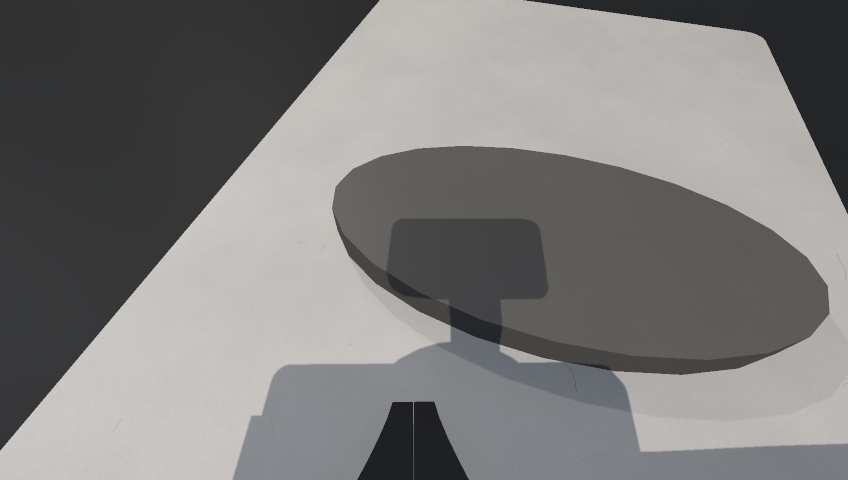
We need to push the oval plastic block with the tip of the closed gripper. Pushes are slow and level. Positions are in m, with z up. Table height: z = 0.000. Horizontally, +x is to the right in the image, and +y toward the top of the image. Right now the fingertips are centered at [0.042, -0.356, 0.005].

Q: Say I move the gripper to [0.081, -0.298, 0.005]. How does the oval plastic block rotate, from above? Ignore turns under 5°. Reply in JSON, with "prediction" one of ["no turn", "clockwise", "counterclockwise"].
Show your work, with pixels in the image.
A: The push goes from [413, 426] to [529, 243].
In the image, it goes mostly up.
The center of mass is at [555, 243].
The push's line passes left of the center of mass.
Pushing up, left of the center of mass, turns it clockwise.
Answer: {"prediction": "clockwise"}
